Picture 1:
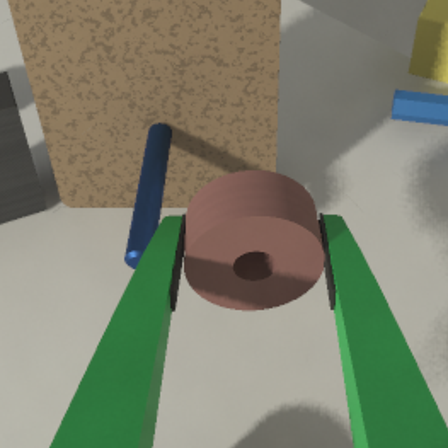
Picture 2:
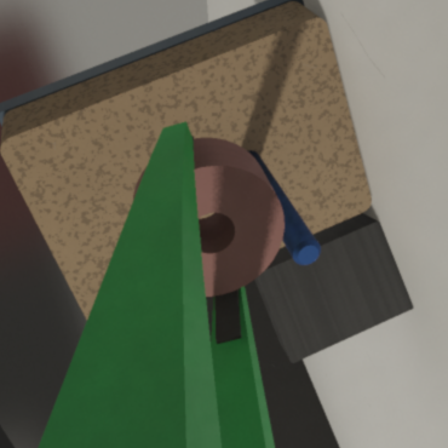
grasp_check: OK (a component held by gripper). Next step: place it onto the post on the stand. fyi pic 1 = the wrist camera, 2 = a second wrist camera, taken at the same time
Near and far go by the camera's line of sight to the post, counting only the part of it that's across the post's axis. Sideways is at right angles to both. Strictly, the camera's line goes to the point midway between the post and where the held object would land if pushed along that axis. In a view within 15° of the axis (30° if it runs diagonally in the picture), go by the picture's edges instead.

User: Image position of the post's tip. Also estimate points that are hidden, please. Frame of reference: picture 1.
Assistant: (138, 263)

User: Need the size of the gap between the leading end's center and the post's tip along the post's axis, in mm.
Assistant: 3.0 mm

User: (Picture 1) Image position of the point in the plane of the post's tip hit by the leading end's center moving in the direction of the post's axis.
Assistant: (251, 209)

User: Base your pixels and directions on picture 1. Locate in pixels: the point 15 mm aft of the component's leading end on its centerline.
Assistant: (254, 264)

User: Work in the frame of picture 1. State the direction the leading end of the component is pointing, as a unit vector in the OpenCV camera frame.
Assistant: [-0.07, -0.59, 0.81]

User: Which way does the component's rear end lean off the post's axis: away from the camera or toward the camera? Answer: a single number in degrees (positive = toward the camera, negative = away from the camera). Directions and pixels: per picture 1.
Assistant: 3

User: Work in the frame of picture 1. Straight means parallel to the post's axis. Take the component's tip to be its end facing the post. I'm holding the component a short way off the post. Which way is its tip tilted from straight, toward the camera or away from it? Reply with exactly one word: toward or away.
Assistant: away

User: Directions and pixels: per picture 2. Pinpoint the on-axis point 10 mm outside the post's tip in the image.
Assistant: (322, 277)

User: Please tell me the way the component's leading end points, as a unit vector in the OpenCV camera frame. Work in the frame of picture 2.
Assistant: [-0.19, -0.32, 0.93]

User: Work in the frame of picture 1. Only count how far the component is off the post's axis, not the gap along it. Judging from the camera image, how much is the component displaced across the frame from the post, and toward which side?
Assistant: 28.8 mm toward the right

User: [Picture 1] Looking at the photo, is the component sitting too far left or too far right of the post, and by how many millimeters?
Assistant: Too far right, 28.8 mm

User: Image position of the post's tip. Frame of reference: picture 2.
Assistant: (308, 254)

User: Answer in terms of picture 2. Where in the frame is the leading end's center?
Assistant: (201, 199)

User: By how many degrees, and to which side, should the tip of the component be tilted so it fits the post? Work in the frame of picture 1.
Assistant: 3° to the right

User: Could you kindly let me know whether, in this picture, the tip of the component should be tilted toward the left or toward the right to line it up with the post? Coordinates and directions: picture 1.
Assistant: The tip should be tilted toward the right.

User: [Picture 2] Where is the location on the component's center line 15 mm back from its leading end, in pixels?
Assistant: (211, 231)

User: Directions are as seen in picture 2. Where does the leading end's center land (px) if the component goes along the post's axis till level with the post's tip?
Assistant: (198, 193)

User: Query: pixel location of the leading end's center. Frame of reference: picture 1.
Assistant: (251, 218)

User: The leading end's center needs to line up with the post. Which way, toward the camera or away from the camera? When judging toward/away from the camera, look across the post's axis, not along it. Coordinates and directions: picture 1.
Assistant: Away
